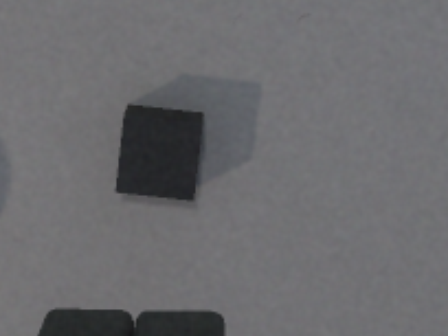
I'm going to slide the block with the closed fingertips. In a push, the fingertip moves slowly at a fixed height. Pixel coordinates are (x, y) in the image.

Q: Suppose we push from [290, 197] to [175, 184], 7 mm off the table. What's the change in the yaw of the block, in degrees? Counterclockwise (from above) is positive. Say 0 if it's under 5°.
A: -36
